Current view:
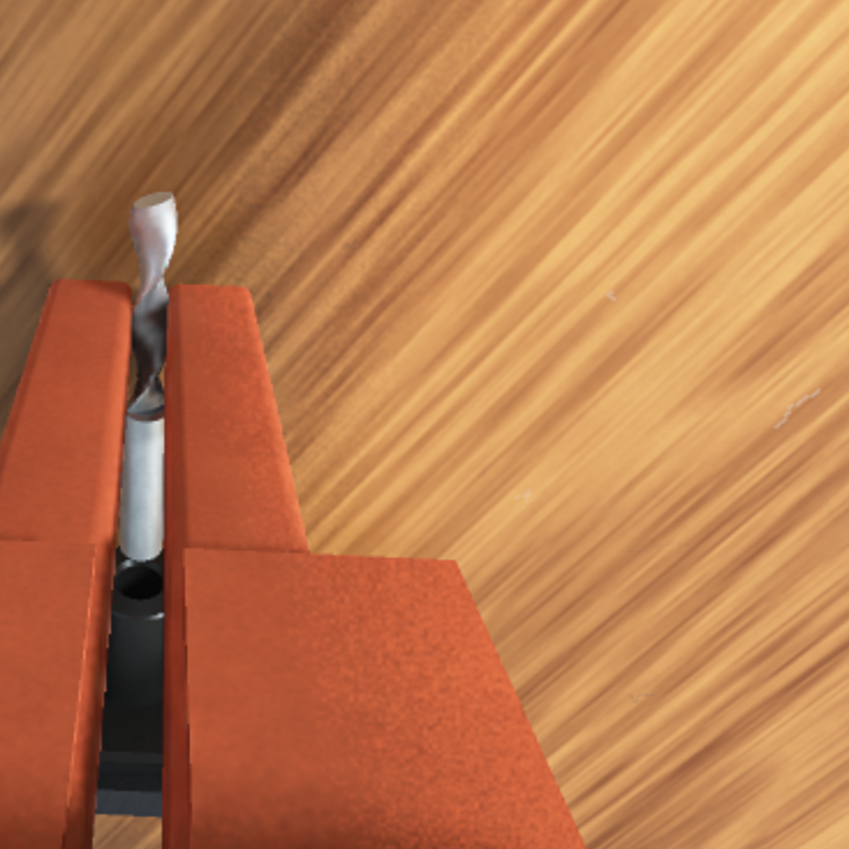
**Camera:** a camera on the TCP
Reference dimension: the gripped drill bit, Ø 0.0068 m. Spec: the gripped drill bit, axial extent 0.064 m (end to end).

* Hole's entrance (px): [139, 578]
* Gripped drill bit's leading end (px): [140, 548]
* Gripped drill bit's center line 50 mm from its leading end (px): [150, 284]
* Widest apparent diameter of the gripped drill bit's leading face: 34 px
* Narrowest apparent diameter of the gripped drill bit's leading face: 24 px
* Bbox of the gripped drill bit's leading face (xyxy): [124, 536, 157, 560]
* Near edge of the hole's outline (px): [138, 596]
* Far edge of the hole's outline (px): [140, 561]
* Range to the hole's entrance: 21.2 cm
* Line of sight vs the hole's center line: 45.3°
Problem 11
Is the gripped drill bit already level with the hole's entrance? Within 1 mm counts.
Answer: No
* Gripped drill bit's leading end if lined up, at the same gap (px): [140, 557]
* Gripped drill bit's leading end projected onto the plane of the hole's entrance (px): [140, 570]
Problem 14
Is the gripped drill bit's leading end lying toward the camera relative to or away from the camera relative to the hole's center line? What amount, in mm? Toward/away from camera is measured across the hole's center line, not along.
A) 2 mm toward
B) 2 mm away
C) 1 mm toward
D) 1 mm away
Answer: B
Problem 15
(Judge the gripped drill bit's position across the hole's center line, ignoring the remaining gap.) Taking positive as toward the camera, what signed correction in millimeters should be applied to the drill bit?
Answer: +2 mm
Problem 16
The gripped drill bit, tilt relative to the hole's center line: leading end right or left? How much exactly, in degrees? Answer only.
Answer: Right, 0.2°
